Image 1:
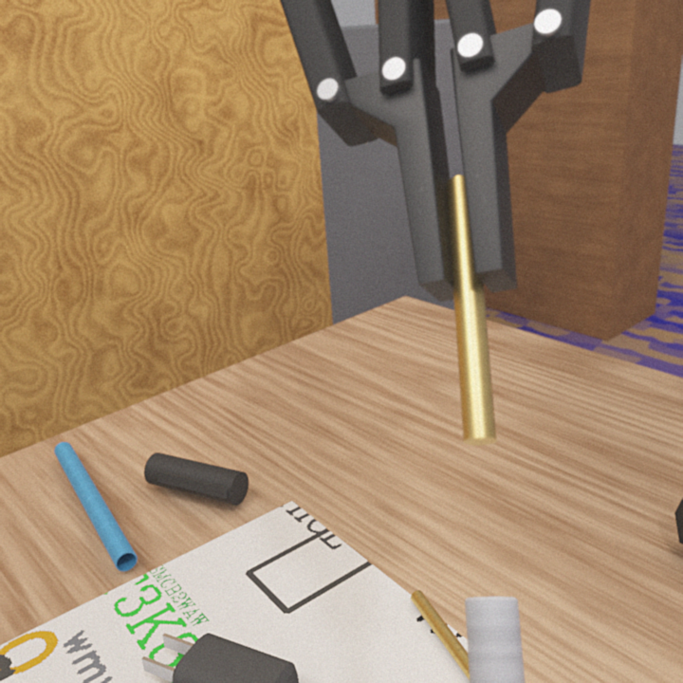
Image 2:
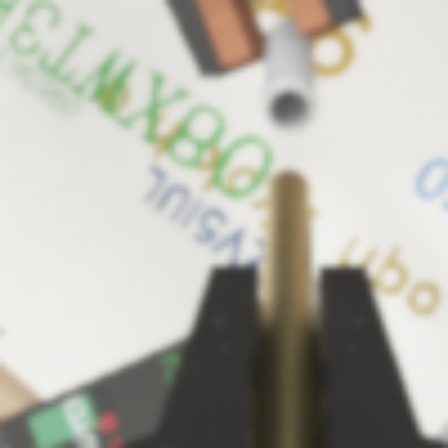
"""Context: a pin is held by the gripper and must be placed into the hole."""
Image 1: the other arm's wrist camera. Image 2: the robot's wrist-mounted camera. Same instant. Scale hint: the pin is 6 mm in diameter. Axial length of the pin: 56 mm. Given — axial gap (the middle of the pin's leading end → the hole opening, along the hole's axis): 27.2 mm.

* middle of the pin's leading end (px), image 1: [480, 441]
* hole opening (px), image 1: [490, 598]
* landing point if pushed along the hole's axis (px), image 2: [288, 109]
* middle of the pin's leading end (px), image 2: [288, 188]
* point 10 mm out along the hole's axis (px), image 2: [289, 135]
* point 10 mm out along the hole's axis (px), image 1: [486, 537]
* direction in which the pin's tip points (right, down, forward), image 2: [0.00, -0.32, 0.95]
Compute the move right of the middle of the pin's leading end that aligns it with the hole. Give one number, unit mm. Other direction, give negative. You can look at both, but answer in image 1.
0
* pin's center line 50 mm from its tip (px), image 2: [288, 433]
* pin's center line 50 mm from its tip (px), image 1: [462, 207]
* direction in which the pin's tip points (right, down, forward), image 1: [0.00, 0.93, -0.38]
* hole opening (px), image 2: [289, 109]
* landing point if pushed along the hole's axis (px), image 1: [491, 598]
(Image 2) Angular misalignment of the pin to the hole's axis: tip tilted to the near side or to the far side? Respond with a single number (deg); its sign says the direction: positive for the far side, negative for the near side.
0
